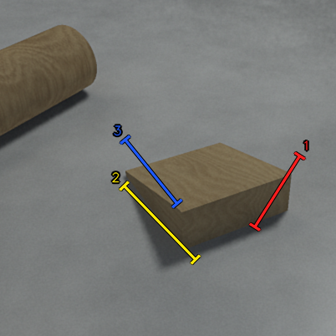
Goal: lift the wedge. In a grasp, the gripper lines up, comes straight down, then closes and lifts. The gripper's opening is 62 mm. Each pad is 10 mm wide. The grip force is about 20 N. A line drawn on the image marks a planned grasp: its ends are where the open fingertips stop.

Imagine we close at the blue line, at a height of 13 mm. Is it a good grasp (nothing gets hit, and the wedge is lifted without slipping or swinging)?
No
